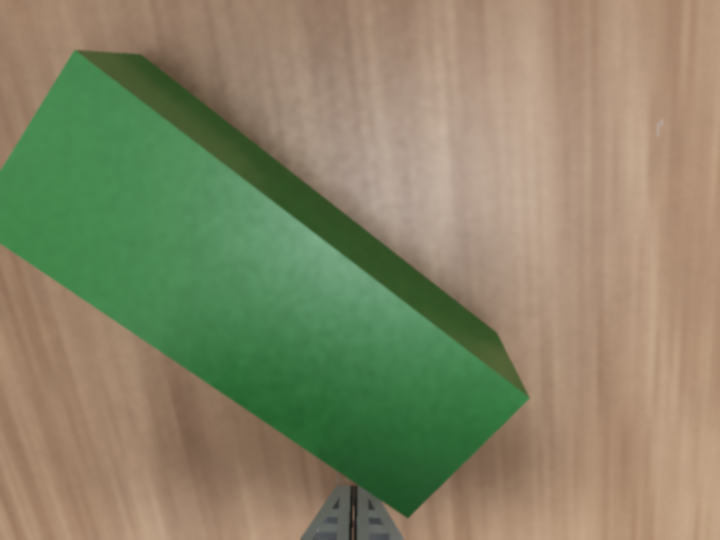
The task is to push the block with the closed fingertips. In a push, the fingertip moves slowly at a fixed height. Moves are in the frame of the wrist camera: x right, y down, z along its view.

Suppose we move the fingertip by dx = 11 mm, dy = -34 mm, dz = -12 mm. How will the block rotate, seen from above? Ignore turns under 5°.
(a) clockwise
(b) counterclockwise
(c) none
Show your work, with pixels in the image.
The push goes from [353, 507] to [404, 372].
In the image, it goes mostly up.
The center of mass is at [274, 286]. Projected to the push's height, it's at [279, 272].
The push's line passes right of the center of mass.
Pushing up, right of the center of mass, turns it counterclockwise.
Answer: b
